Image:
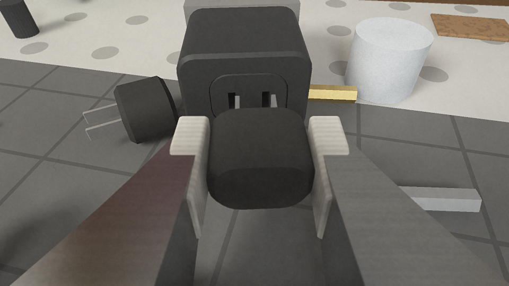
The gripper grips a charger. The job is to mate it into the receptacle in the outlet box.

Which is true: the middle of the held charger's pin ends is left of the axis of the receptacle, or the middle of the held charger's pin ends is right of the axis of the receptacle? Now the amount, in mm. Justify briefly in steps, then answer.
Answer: Tip at x=255, y=101, receptacle at x=248, y=100
Gap along the axis ≈ 5.1 mm
Pushed straight in, it lands at x=254, y=93
Its miss has a component of 6.1 px right
Scale that way ≈ 2.66 px/mm
Offset = 6.1 / 2.66 = 2.3 mm
So: right, 2.3 mm
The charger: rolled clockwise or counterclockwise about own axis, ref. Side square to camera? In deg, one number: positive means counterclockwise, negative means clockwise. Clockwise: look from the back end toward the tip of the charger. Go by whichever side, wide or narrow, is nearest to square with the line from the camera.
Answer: -3
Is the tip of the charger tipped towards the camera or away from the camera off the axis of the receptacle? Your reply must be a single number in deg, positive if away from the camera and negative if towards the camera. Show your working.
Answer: If it were straight, the charger would be seen about 37° from end-on
It's seen about 37° from end-on
Its back end leans 37 - 37 = 0°
So: 0
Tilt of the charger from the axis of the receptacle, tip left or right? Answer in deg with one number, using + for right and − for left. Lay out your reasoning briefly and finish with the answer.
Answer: Tip at x=255, y=101
30 mm back along its center line: x=259, y=164
If it were straight, that would be at x=259, y=164
The difference has a component of 0.3 px left
At about 3.43 px/mm, that's 0.3 / 3.43 = 0.1 mm
Its back end leans asin(0.1 / 30) = 0° that way
So: 0
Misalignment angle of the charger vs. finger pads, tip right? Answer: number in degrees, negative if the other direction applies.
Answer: -3
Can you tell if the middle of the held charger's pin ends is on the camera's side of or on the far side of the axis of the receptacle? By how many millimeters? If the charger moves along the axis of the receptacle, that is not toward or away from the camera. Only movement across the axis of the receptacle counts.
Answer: camera's side, 3.1 mm
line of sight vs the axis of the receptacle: 37 degrees
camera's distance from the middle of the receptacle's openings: 11.8 cm
